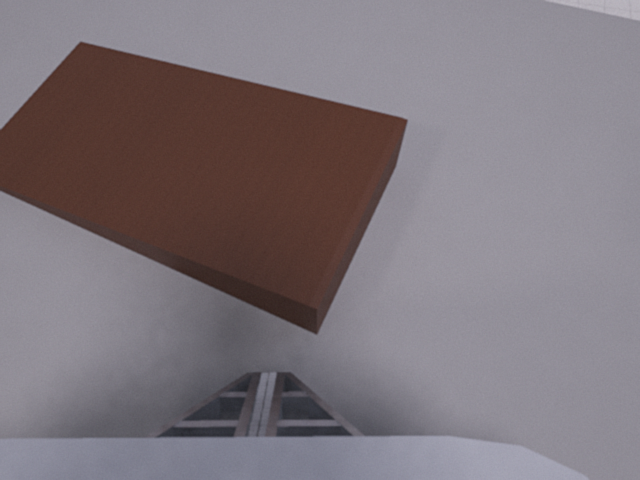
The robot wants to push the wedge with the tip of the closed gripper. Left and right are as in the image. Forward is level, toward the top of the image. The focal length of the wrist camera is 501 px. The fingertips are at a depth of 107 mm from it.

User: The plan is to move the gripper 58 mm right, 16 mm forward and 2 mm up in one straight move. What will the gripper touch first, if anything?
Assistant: Nothing
